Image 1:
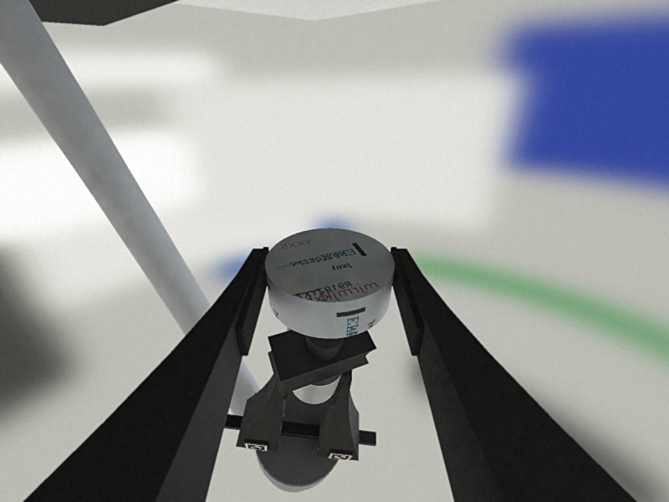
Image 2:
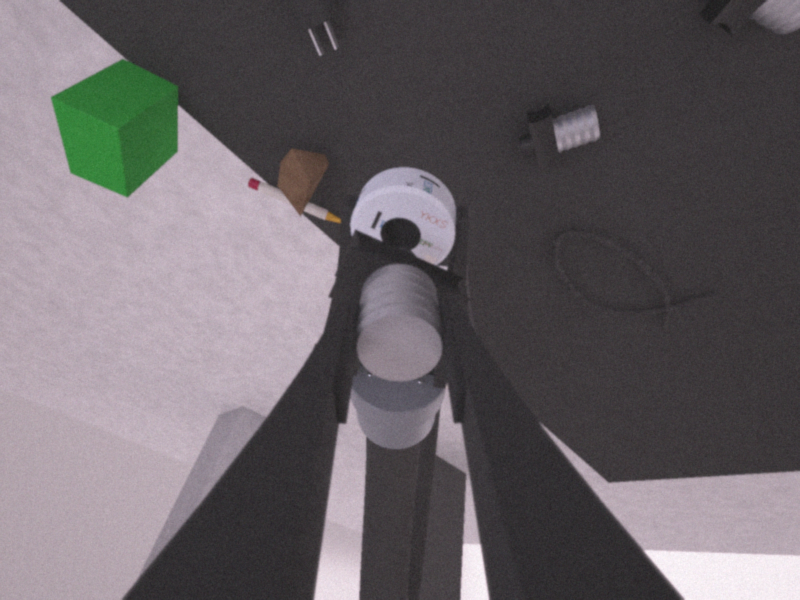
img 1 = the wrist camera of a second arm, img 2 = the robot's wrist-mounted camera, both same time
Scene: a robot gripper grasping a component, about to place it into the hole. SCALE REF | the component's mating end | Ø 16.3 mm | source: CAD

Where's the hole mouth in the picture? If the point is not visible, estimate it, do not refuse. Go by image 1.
(330, 295)
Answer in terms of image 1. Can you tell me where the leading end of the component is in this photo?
(325, 331)
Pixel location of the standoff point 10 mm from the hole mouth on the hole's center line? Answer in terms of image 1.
(330, 314)
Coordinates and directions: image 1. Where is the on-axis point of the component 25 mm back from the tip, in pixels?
(319, 357)
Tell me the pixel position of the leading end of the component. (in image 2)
(398, 264)
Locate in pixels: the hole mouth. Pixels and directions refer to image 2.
(400, 235)
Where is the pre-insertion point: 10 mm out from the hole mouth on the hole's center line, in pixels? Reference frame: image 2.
(397, 249)
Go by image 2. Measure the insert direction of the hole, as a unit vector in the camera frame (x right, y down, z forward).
[0.14, -0.70, 0.70]
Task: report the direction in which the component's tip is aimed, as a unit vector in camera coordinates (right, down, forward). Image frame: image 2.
[0.01, -0.52, 0.86]
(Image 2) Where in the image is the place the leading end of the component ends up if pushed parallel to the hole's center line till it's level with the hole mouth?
(404, 236)
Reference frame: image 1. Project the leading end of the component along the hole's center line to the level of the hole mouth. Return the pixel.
(325, 296)
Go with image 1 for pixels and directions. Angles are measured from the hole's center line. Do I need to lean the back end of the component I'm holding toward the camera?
Yes.
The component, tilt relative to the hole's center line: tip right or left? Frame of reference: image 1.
right
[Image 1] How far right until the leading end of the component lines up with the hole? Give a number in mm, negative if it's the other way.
2
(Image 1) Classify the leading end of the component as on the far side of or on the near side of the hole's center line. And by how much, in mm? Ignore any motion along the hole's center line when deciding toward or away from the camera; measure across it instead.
0 mm
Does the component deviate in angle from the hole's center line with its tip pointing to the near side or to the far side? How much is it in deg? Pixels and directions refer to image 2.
15° to the far side
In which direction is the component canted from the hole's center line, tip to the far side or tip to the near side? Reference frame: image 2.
far side
